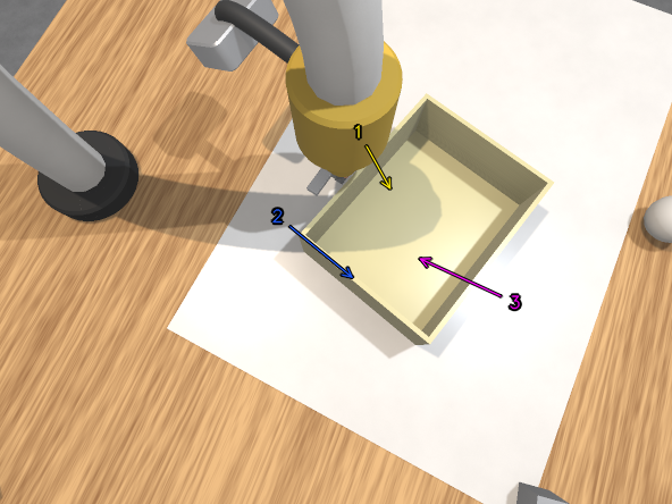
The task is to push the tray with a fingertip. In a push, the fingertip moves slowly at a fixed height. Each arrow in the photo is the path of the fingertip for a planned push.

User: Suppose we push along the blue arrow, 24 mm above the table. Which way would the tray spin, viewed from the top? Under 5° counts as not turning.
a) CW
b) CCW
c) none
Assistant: b
